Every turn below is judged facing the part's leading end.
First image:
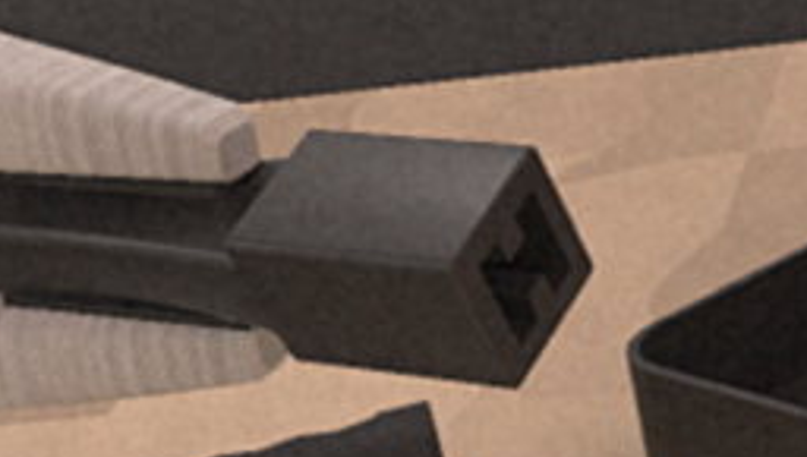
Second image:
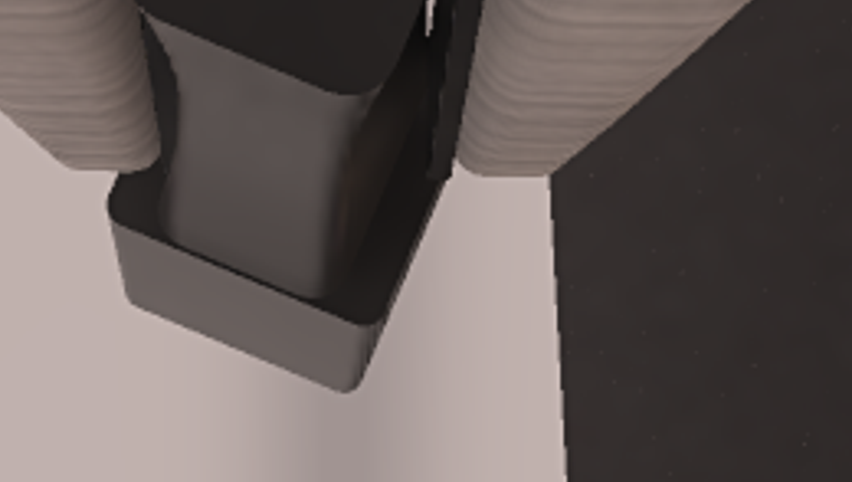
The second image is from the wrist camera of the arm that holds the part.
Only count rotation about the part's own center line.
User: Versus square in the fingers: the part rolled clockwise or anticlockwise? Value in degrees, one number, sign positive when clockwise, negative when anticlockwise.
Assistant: -22
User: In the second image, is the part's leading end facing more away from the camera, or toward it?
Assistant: away
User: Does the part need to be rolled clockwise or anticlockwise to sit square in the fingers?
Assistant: clockwise
